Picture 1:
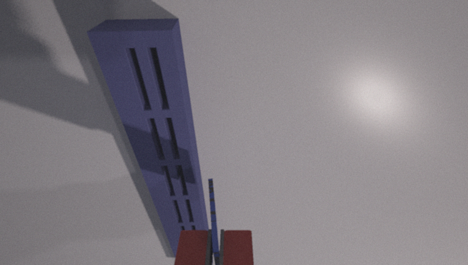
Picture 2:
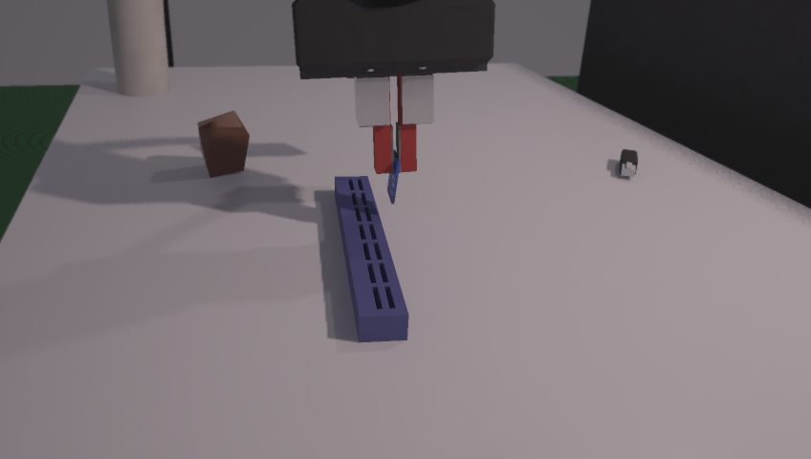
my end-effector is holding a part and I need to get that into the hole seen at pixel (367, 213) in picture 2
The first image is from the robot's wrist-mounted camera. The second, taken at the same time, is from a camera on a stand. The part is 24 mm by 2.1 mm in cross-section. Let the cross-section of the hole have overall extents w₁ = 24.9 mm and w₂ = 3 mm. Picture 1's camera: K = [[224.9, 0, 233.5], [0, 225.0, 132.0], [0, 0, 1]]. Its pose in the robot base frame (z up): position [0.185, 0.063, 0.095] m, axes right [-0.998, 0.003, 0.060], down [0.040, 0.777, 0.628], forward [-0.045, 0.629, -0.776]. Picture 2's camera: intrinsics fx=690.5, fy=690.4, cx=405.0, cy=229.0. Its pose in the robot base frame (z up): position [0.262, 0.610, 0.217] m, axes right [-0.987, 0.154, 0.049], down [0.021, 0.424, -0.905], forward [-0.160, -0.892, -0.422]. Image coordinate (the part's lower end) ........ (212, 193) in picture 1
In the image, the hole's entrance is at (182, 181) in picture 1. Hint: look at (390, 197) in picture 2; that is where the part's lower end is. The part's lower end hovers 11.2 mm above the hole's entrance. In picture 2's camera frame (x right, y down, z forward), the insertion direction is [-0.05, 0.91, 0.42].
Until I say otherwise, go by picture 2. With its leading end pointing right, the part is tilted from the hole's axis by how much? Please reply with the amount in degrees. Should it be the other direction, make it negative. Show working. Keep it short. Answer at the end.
Leading end at (390, 197)
30 mm back along its center line: (395, 158)
If it were straight, that would be at (392, 157)
The difference has a component of 3.7 px right
At about 1.43 px/mm, that's 3.7 / 1.43 = 2.6 mm
Its tail end leans asin(2.6 / 30) = 5° that way, so its leading end points left
Answer: -5
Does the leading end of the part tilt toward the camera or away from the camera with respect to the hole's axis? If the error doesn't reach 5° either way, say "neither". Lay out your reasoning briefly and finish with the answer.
Leading end at (390, 197)
30 mm back along its center line: (395, 158)
If it were straight, that would be at (392, 157)
The difference has a component of 0.5 px toward the camera
At about 0.47 px/mm, that's 0.5 / 0.47 = 1.1 mm
Its tail end leans asin(1.1 / 30) = 2° that way, so its leading end points away from the camera
Answer: neither
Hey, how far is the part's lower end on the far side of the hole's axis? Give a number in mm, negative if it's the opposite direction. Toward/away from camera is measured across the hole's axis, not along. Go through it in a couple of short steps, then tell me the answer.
Picture 2: leading end at (390, 197), hole at (367, 213)
Picture 1: leading end at (212, 193), hole at (182, 181)
Let g be the gap along the axis, d the offset away from picture 2's camera, and s the offset to the right in picture 2
s ≈ 15.8 mm
In picture 2 it looks 12.4 mm out along the axis: 0.92 g + 0.4 d - 0.01 s = 12.4
In picture 1 it looks 4.2 mm out along the axis: 0.78 g - 0.62 d - 0.07 s = 4.2
Solving: g = 11.2 mm, d = 5.6 mm
Answer: 5.6
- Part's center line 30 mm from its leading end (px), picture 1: (217, 258)
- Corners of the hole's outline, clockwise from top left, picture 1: (175, 165), (181, 165), (187, 195), (182, 195)
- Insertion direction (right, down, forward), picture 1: [-0.06, -0.63, 0.78]
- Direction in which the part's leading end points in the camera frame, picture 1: [-0.14, -0.66, 0.74]
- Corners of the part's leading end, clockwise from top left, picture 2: (387, 190), (389, 190), (394, 204), (391, 204)
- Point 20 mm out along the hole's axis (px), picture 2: (368, 187)
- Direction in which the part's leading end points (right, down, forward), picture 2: [-0.13, 0.88, 0.45]
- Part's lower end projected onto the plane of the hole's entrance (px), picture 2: (389, 211)
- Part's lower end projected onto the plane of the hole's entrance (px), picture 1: (212, 175)
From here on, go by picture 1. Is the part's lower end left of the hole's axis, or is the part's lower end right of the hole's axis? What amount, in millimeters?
Right, 15.7 mm
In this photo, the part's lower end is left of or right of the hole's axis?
Right
